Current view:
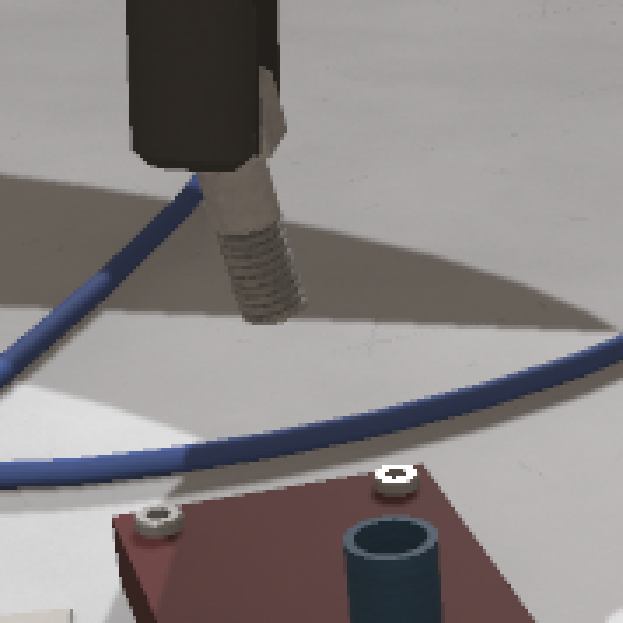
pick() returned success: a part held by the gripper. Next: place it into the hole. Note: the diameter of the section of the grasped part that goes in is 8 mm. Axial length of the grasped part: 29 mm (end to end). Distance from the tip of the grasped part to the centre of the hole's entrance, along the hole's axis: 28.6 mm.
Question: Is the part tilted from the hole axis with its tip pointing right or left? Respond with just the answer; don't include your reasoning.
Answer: right

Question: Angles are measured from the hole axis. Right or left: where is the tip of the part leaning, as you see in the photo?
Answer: right

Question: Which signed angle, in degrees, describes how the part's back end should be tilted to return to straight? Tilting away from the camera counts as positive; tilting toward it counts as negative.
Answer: +5°

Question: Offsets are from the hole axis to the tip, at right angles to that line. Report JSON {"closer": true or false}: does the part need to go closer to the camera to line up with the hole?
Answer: {"closer": true}

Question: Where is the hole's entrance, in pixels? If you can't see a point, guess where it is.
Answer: (390, 537)

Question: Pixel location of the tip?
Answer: (274, 310)

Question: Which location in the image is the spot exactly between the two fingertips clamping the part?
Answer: (209, 133)

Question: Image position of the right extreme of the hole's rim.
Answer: (427, 534)

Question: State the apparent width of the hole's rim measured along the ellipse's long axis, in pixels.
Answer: 75 px

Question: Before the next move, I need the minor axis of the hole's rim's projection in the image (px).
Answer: 34 px

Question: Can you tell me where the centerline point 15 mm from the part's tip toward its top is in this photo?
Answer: (240, 196)

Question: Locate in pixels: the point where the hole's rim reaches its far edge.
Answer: (388, 520)

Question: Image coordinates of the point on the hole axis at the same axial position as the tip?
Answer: (375, 323)

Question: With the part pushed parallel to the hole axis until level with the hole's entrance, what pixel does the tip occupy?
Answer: (294, 524)
